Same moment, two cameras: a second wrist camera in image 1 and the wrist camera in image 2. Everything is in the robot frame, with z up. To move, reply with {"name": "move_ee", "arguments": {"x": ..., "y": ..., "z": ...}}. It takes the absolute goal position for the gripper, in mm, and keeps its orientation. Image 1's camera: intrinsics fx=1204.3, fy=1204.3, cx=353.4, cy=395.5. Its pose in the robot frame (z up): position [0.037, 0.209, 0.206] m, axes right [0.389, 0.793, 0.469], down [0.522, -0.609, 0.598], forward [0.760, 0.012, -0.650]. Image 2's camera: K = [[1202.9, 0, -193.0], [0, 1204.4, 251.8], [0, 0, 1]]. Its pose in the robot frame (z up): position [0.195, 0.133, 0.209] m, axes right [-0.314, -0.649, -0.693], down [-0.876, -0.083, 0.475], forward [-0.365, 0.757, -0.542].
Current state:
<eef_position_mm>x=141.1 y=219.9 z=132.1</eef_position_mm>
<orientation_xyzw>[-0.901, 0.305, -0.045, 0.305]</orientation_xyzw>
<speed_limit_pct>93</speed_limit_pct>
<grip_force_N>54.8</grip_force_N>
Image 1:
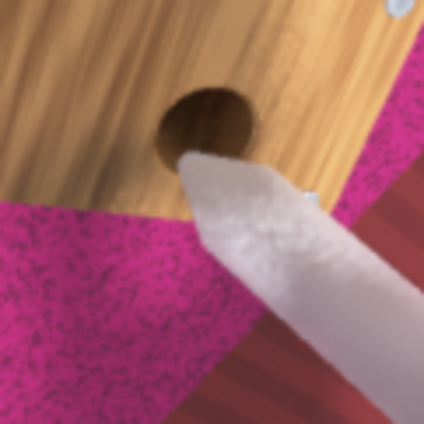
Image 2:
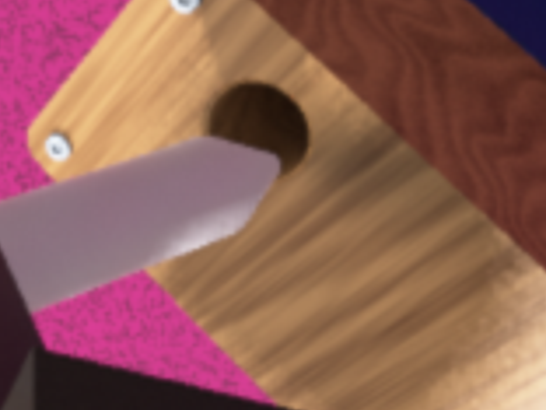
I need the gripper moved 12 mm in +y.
{"name": "move_ee", "arguments": {"x": 141.1, "y": 231.9, "z": 132.1}}
